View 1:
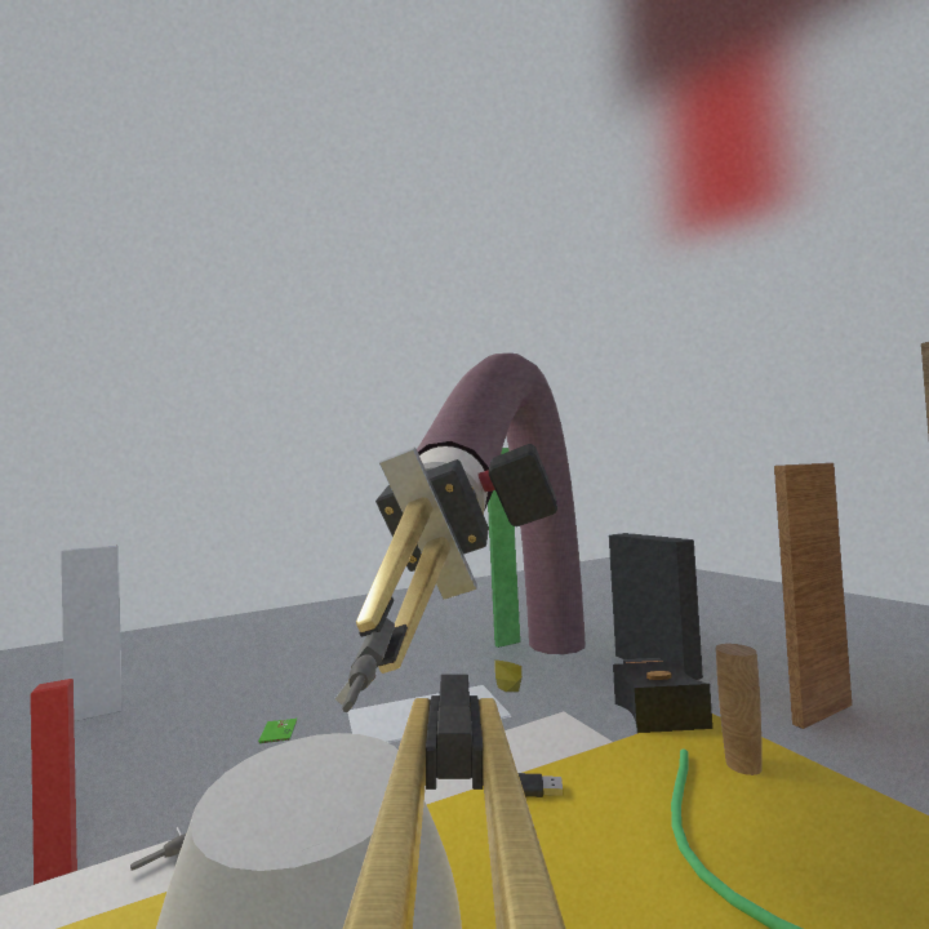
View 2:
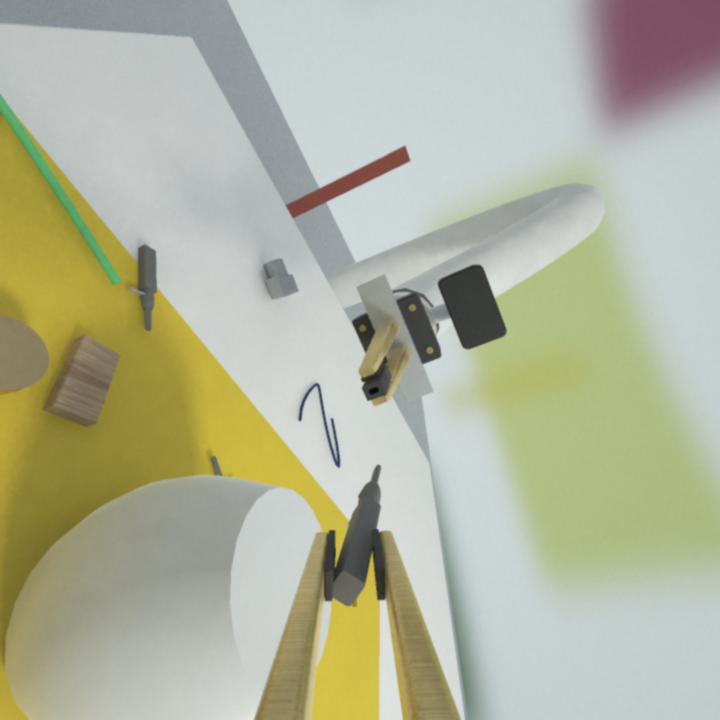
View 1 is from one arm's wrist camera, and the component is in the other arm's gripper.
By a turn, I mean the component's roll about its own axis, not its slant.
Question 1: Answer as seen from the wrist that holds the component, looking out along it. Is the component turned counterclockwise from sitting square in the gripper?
No
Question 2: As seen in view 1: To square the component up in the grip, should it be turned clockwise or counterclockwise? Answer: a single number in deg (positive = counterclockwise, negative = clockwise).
-30
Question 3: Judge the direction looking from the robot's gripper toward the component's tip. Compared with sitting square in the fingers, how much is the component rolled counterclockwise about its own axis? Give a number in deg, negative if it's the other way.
-30
